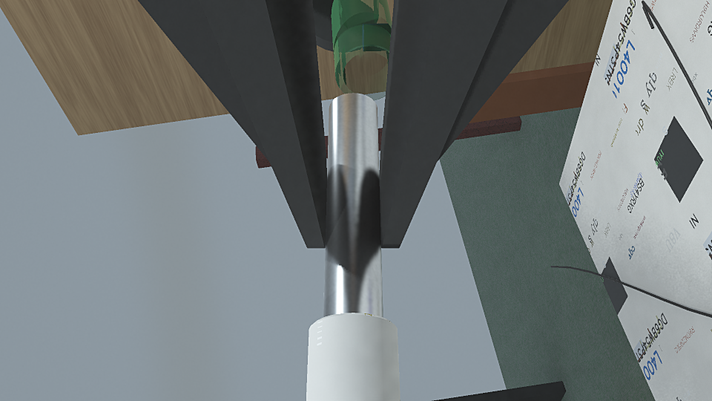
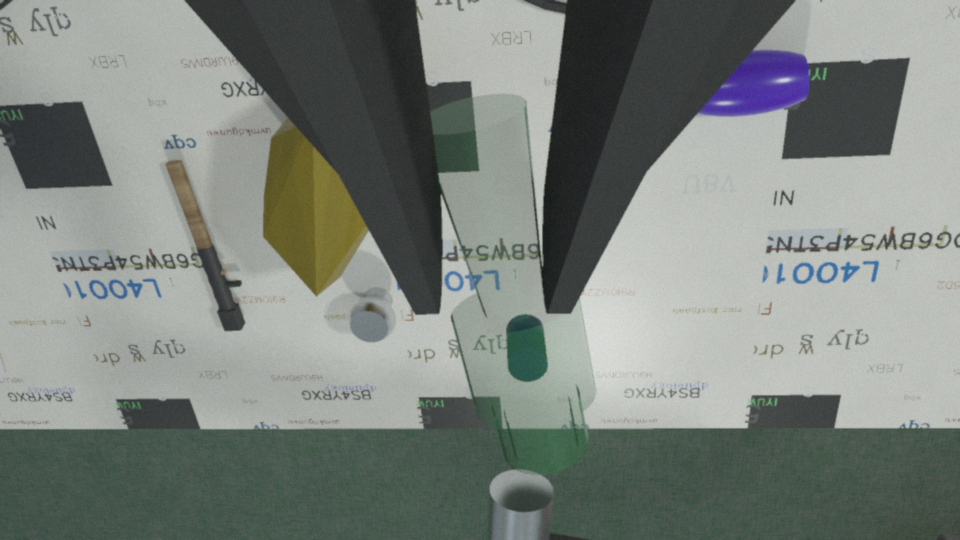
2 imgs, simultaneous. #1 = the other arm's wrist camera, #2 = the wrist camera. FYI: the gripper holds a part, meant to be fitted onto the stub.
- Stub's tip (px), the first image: x=353, y=109
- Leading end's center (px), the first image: x=367, y=74
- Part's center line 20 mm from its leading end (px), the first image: x=362, y=35
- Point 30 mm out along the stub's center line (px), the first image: x=353, y=26
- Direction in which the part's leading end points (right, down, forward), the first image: [0.05, 0.69, -0.72]
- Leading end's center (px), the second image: x=545, y=445
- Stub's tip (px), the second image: x=521, y=490
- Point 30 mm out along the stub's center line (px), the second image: x=531, y=354
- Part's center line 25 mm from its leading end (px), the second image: x=521, y=336
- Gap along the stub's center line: 7.8 mm
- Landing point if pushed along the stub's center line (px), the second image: x=542, y=478
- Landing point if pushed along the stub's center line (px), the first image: x=368, y=98
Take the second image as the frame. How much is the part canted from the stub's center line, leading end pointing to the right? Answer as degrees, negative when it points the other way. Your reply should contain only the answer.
14
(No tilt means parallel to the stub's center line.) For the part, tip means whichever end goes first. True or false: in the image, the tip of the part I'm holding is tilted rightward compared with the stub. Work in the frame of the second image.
True
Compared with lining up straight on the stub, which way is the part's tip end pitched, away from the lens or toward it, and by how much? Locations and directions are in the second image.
Away from the lens, 4°
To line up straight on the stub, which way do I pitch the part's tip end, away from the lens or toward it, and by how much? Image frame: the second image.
Toward the lens, 4°
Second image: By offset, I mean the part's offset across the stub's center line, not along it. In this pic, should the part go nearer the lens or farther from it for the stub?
Nearer
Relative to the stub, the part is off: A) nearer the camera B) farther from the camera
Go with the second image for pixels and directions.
B
